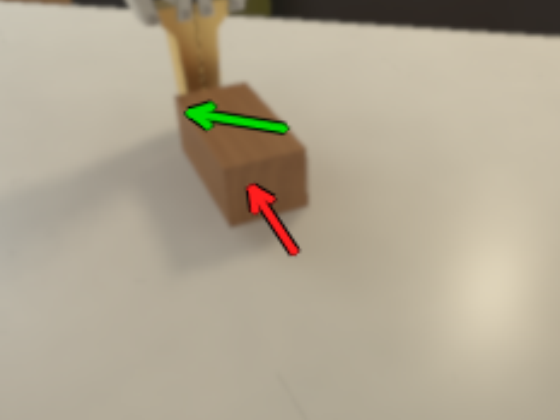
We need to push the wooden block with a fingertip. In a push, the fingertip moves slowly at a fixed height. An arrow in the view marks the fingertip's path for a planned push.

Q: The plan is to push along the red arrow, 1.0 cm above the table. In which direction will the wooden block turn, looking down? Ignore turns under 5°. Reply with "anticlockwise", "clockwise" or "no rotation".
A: no rotation
